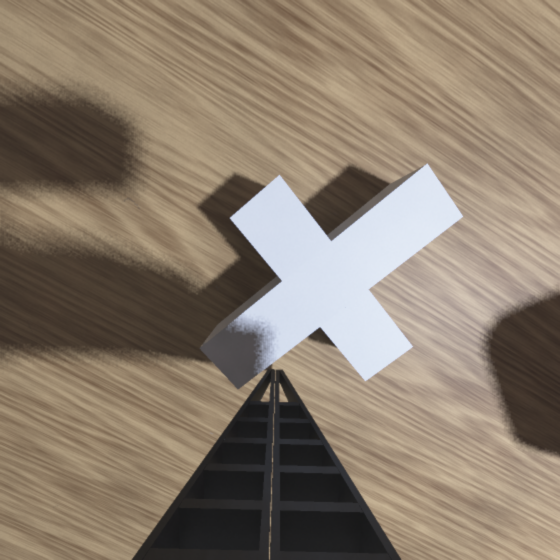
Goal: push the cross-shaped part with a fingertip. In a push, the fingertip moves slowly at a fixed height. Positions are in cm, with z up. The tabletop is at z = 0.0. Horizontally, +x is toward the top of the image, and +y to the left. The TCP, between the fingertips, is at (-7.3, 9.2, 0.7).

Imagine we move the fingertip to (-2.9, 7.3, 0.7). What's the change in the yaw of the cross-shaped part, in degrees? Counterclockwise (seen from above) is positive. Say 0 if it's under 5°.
0
